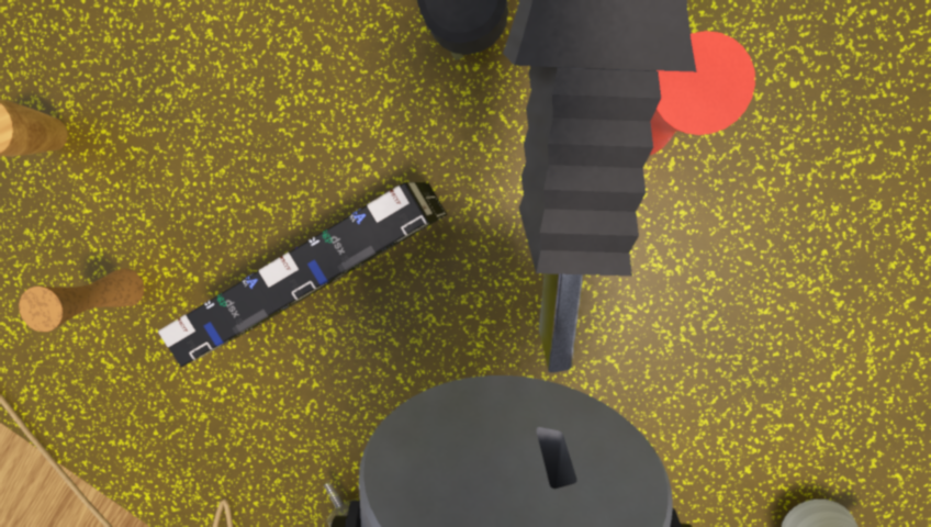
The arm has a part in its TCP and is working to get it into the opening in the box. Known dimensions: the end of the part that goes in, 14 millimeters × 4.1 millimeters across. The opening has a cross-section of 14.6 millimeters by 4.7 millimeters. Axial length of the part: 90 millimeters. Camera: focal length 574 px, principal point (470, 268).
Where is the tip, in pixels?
(554, 351)
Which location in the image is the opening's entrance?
(556, 455)
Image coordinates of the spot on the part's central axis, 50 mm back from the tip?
(589, 36)
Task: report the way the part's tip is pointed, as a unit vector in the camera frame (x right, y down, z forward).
[-0.04, 0.91, 0.40]
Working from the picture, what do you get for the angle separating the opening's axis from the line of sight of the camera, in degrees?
49°
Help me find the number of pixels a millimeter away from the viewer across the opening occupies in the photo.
4.1
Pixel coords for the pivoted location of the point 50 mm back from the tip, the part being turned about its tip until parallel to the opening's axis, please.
(589, 36)
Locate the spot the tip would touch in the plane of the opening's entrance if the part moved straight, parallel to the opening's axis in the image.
(547, 421)
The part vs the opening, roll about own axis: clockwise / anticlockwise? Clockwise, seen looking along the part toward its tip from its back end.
Clockwise
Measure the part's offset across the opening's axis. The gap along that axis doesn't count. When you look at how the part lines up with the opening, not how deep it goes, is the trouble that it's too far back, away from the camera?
Yes
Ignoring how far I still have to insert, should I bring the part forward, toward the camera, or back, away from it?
I should bring it forward.
